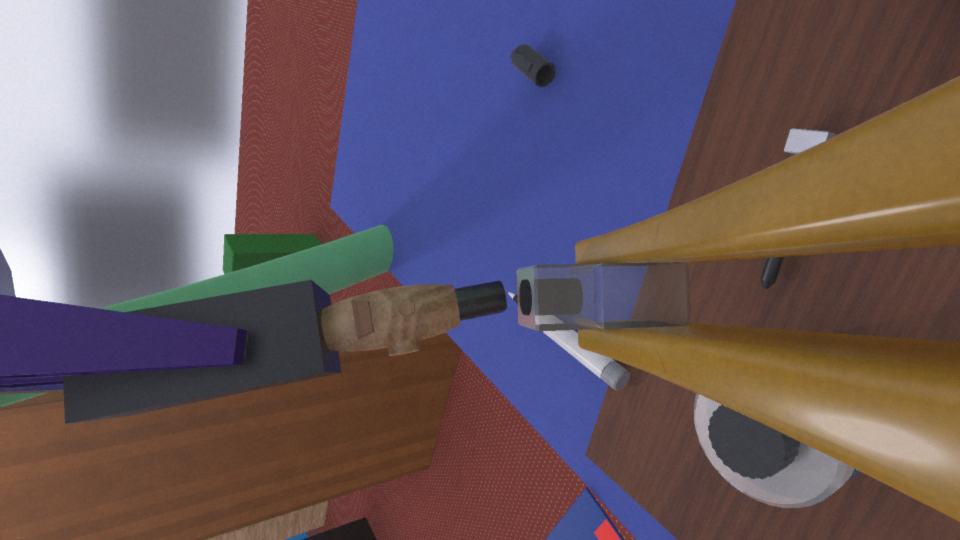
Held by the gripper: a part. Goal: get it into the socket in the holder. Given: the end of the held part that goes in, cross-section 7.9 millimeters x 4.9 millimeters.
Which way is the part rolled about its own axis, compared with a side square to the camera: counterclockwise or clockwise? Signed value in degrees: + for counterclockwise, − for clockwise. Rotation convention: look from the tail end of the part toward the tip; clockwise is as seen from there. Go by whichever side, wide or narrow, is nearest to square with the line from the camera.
7
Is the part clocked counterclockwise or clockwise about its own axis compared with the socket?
Counterclockwise
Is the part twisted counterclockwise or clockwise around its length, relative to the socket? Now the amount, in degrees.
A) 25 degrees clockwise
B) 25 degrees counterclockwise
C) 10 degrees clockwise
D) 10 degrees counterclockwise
D
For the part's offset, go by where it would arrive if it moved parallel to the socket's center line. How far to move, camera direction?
5.8 mm toward the camera.
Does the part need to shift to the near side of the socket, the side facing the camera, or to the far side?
near
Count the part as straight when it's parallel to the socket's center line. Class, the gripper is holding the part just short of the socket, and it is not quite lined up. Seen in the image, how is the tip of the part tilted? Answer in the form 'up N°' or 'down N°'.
up 9°
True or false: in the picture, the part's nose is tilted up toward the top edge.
True
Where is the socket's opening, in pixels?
(525, 297)
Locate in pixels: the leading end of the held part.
(501, 296)
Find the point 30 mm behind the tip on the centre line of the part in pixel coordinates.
(314, 332)
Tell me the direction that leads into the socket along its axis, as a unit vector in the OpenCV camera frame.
[0.99, -0.02, 0.14]
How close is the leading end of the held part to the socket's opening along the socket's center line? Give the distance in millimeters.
2.6 mm
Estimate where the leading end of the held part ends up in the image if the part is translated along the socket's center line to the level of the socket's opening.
(517, 296)
